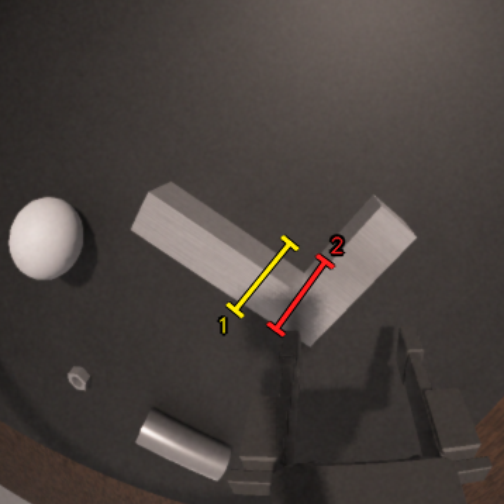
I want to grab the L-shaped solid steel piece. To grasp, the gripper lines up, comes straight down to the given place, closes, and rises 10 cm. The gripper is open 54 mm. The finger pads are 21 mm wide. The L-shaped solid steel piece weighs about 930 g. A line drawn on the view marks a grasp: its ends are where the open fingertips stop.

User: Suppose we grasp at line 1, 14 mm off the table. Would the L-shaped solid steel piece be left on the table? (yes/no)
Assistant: no
